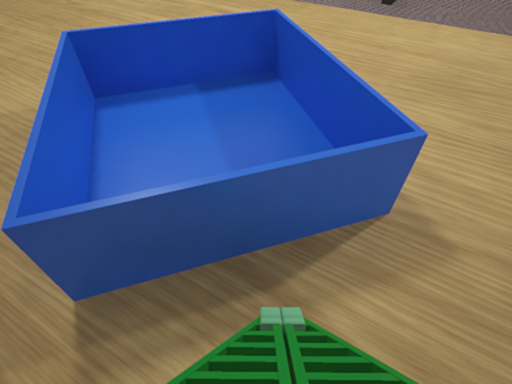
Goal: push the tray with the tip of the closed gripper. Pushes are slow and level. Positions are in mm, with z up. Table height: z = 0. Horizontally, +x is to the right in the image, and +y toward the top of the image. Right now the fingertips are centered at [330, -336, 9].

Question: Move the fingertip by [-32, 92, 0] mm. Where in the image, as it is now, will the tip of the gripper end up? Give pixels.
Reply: [222, 180]

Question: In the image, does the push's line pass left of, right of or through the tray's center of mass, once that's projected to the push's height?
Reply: Through it

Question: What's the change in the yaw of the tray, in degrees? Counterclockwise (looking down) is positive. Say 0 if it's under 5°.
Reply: 0
